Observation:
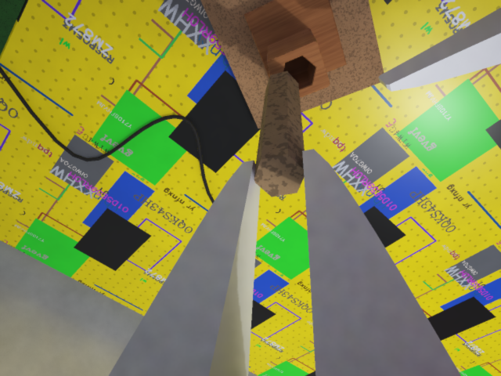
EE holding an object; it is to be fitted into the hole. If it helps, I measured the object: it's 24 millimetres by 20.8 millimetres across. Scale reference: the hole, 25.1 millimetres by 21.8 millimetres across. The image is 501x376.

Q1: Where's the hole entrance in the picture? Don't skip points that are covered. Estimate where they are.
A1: [298, 74]

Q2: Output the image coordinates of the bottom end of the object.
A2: [281, 87]

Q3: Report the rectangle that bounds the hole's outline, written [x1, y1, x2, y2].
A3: [282, 56, 315, 90]

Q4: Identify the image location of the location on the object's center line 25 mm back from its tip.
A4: [281, 100]

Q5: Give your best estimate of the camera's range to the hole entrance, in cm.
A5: 25.9 cm

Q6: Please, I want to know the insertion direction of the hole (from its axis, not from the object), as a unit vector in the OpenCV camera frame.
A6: [0.05, -0.56, 0.83]

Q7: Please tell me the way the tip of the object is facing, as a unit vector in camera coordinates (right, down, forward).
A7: [0.08, -0.59, 0.80]

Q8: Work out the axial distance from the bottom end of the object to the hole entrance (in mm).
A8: 6.3

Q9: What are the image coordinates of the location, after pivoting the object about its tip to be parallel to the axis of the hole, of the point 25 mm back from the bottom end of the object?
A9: [282, 99]

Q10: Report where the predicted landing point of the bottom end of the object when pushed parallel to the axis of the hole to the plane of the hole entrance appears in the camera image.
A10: [281, 84]

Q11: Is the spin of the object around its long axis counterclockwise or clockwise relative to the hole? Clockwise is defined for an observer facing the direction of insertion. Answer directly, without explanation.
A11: Clockwise

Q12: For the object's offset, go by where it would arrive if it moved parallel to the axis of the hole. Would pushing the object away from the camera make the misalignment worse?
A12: Yes

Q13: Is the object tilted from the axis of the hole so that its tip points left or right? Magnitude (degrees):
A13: 2 degrees right

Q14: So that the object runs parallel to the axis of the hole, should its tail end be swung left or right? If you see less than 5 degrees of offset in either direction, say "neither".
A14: neither

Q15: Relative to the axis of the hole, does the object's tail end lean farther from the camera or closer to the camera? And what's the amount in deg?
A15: 1 degree farther
